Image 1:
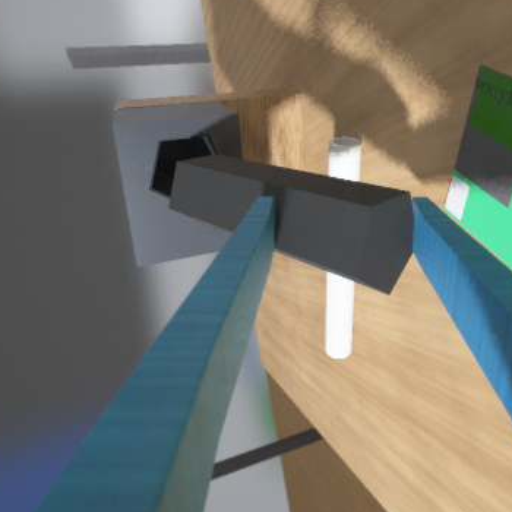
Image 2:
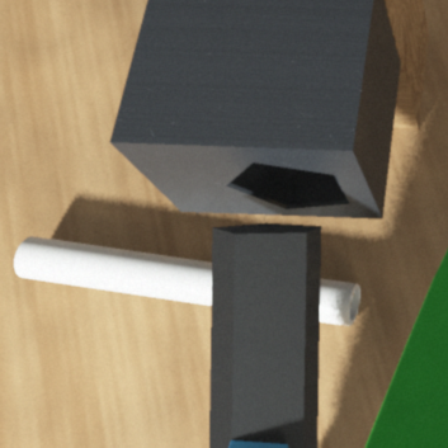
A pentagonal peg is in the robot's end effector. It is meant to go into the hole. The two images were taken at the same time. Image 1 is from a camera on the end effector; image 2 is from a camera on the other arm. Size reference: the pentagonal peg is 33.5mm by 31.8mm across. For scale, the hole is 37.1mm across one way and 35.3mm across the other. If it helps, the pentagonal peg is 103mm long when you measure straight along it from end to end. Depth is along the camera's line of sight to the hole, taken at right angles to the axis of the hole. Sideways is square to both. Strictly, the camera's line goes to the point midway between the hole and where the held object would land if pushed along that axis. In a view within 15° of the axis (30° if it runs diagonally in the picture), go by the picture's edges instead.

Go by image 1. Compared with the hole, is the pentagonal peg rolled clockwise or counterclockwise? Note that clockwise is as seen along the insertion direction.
Clockwise
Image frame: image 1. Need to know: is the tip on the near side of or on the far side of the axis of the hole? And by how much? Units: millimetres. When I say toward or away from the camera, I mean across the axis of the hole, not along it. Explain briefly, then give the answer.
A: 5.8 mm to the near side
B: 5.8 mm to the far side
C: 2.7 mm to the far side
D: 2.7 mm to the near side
Image 1: tip at (200, 188), hole at (190, 171)
Image 2: tip at (268, 228), hole at (290, 188)
Let g be the gap along the axis, d the offset away from image 1's camera, and s the offset to the right in image 1
s ≈ 0.3 mm
In image 1 it looks 9.0 mm out along the axis: 0.26 g + 0.97 d = 9.0
In image 2 it looks 13.5 mm out along the axis: 0.94 g + 0.21 d + 0.28 s = 13.5
Solving: g = 13.0 mm, d = 5.8 mm
Answer: B
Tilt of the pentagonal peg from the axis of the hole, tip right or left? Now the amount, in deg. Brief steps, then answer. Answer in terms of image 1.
Tip at (200, 188)
50 mm back along its center line: (273, 209)
If it were straight, that would be at (220, 225)
The difference has a component of 55.6 px right
At about 2.72 px/mm, that's 55.6 / 2.72 = 20.4 mm
Its back end leans asin(20.4 / 50) = 24° that way, so its tip points left
Answer: Left, 24 degrees
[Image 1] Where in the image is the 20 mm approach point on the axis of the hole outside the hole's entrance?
(195, 181)
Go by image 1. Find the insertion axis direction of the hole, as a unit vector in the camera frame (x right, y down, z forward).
[-0.37, -0.26, 0.89]
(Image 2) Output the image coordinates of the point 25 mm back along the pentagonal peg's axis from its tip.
(267, 307)
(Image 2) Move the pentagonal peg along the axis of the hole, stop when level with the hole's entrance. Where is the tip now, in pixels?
(275, 190)
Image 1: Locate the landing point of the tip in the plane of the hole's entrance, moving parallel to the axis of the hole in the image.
(196, 181)
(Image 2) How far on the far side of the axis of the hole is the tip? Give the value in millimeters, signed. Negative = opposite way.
3.8
